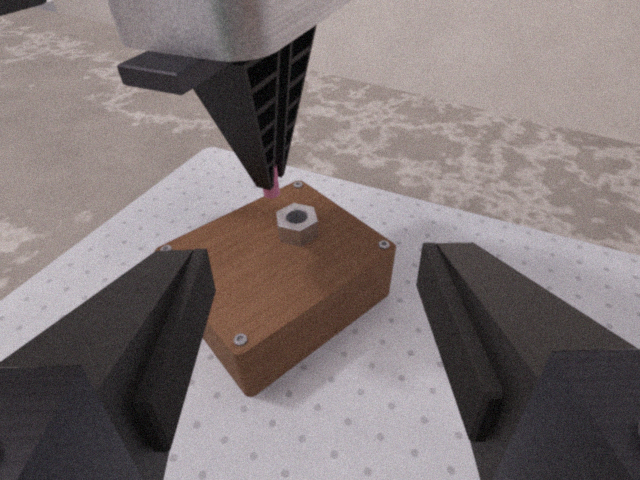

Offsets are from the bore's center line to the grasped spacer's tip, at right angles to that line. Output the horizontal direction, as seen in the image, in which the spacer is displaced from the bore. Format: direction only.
left
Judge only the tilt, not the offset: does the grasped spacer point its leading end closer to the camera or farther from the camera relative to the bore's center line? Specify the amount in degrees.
Closer, 0.9°
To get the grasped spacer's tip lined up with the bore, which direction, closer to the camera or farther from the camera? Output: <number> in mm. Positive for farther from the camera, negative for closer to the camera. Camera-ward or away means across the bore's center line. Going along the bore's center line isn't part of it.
-7.8
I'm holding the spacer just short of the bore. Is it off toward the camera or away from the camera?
It's off away from the camera.
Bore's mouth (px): [296, 215]
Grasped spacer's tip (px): [271, 193]
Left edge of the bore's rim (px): [285, 216]
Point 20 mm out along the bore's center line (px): [294, 182]
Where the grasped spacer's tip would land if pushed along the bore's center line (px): [273, 208]
